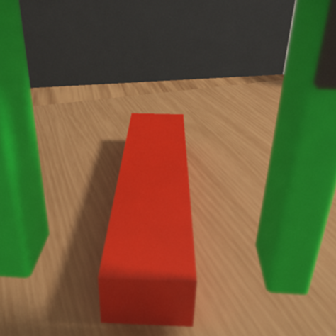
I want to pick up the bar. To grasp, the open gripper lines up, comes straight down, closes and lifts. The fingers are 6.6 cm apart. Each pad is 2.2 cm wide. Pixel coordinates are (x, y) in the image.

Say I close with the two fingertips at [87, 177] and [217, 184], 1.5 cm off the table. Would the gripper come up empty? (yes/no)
no
